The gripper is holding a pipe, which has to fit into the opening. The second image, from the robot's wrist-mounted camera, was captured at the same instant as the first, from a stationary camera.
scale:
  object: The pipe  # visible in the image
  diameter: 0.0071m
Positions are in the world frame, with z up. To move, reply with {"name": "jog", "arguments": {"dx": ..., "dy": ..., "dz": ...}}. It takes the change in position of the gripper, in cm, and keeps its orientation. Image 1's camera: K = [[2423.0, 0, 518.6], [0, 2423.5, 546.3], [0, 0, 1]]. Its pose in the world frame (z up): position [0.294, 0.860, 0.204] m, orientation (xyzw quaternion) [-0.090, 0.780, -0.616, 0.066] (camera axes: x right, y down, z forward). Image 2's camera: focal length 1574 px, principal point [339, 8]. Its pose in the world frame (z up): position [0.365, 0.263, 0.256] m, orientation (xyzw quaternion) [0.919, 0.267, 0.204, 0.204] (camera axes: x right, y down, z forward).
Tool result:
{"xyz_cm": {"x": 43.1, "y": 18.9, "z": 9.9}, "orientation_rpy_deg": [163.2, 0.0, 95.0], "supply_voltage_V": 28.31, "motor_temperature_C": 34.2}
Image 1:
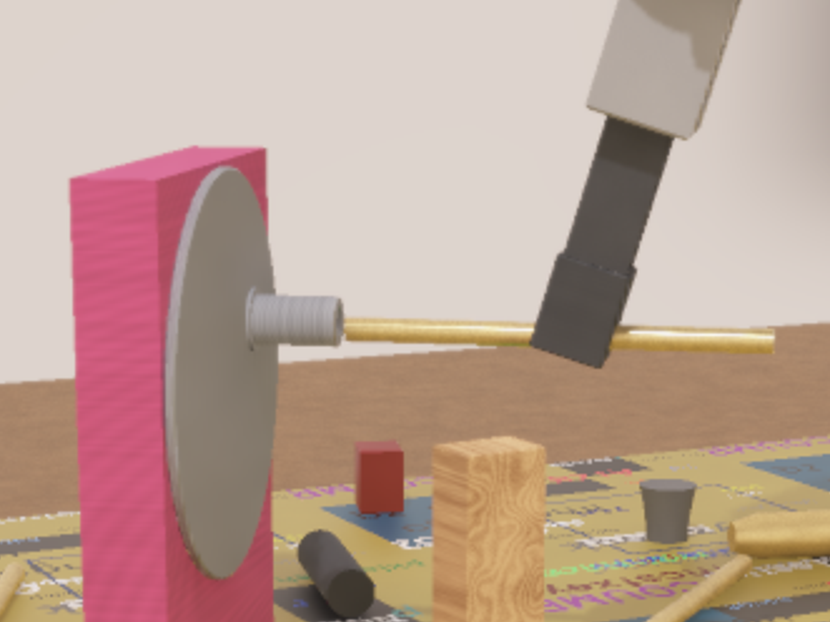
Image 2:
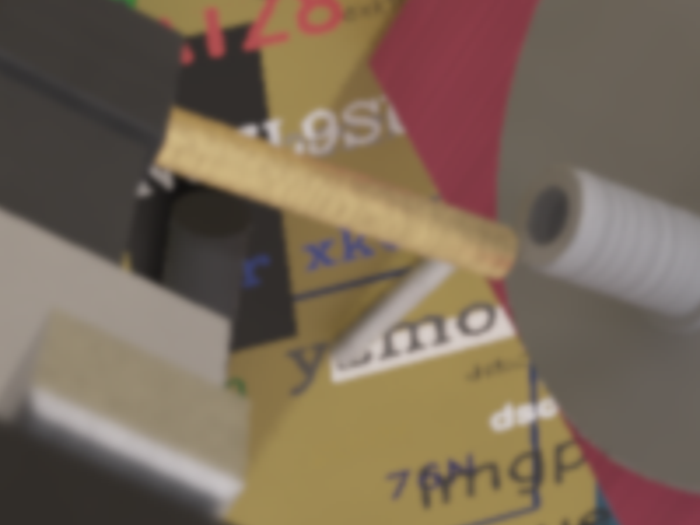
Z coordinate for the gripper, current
9.9

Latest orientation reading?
[163.2, 0.0, 95.0]
